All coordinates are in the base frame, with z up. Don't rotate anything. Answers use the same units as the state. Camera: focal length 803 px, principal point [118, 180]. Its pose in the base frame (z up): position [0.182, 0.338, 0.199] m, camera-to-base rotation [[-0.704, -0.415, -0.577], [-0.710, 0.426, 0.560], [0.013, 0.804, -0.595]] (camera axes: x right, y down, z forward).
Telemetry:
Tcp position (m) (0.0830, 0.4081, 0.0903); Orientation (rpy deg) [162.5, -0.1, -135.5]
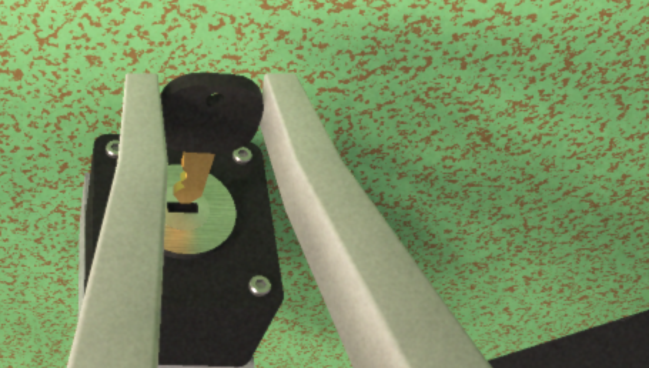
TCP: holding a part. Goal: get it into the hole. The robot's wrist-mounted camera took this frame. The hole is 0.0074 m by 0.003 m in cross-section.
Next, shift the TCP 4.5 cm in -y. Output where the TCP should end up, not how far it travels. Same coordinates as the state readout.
(0.0830, 0.3631, 0.0903)
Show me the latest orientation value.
[162.5, -0.1, -135.5]
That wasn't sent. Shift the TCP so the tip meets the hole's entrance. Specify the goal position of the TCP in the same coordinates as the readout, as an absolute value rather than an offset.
(0.0807, 0.4107, 0.0903)
